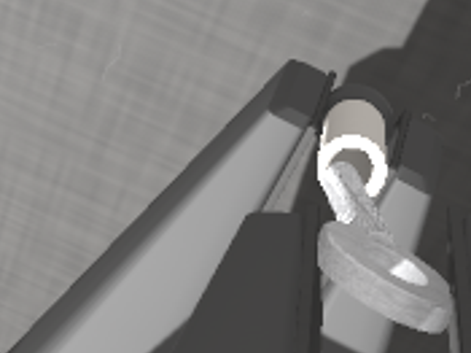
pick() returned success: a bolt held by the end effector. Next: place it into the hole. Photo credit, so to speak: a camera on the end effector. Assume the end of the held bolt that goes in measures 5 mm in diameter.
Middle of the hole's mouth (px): [351, 169]
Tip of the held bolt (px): [340, 179]
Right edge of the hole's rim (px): [373, 171]
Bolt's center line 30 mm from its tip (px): [382, 269]
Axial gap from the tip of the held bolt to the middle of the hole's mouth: 9 mm
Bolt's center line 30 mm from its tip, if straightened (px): [331, 273]
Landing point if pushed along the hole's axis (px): [342, 159]
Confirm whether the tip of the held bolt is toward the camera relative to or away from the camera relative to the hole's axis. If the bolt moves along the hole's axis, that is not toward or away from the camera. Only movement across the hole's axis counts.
Toward
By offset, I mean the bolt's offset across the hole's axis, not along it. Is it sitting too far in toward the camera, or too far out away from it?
Too far in toward the camera
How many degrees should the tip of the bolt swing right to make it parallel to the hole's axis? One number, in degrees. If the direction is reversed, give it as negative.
10
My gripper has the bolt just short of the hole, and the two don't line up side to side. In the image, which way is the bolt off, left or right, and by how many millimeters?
Left, 1 mm
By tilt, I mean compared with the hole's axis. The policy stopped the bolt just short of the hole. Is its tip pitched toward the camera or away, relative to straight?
Its tip is pitched away from the camera.
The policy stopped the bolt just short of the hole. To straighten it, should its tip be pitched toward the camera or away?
Its tip should be pitched toward the camera.
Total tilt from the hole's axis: 10°
